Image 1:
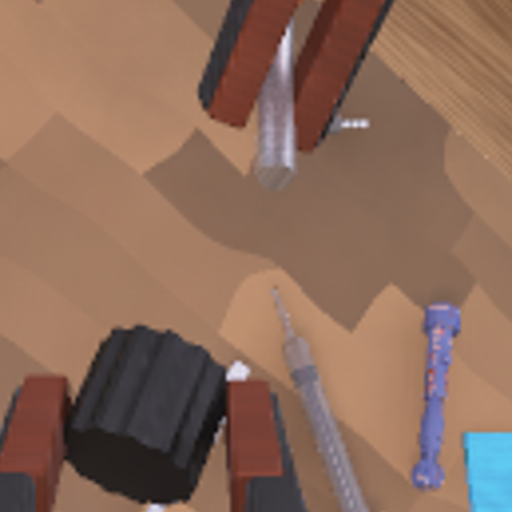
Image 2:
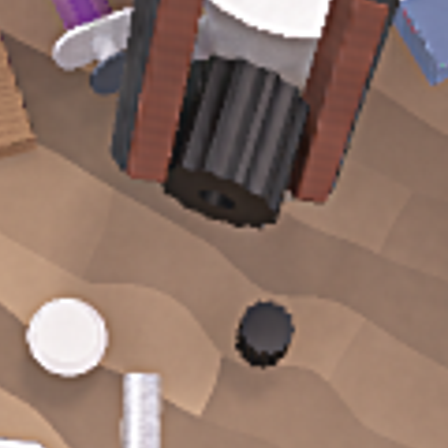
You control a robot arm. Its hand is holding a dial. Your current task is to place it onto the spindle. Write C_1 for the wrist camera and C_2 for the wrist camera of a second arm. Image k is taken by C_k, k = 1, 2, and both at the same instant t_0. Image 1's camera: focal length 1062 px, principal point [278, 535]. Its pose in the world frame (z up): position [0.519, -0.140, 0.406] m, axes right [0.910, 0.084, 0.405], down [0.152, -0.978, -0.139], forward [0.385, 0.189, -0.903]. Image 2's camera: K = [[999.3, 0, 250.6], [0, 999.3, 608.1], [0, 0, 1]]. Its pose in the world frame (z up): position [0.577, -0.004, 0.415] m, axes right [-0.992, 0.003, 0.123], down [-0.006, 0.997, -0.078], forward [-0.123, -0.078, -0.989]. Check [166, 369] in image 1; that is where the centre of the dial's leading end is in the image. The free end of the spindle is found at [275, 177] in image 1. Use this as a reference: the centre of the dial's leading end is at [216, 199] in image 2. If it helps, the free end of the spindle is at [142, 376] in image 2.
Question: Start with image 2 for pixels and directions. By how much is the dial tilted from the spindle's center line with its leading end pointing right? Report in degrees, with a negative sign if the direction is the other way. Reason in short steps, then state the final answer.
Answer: Leading end at [216, 199]
10 mm back along its center line: [234, 141]
If it were straight, that would be at [217, 136]
The difference has a component of 17.2 px right
At about 6.02 px/mm, that's 17.2 / 6.02 = 2.9 mm
Its rear end leans asin(2.9 / 10) = 17° that way, so its leading end points left
Answer: -17

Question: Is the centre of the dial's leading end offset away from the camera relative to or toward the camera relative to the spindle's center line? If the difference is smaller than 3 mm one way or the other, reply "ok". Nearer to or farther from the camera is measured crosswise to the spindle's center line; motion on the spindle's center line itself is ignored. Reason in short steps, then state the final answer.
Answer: Image 2: leading end at [216, 199], spindle at [142, 376]
Image 1: leading end at [166, 369], spindle at [275, 177]
Let g be the gap along the axis, d the offset away from image 2's camera, and s the offset to the right in image 2
s ≈ 11.6 mm
In image 2 it looks 29.2 mm out along the axis: 1.0 g - 0.1 d = 29.2
In image 1 it looks 28.1 mm out along the axis: 0.76 g + 0.58 d - 0.3 s = 28.1
Solving: g = 30.6 mm, d = 14.3 mm
Answer: away

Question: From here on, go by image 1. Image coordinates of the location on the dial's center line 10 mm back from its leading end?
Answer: [144, 423]

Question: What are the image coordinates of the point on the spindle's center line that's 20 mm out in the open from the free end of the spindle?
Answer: [275, 283]

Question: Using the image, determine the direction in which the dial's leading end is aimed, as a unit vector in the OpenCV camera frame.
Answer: [0.29, -0.86, 0.41]

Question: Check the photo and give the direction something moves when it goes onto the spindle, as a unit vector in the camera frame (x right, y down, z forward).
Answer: [0.00, -0.93, 0.37]

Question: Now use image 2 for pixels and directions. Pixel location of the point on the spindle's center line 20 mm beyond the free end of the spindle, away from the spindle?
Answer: [143, 242]

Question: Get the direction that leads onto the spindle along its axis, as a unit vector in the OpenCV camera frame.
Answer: [-0.02, 0.99, 0.13]

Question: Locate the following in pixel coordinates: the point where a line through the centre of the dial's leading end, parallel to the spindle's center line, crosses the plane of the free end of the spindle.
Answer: [213, 386]

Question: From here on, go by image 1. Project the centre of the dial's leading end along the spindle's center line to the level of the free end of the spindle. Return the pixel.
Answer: [173, 207]
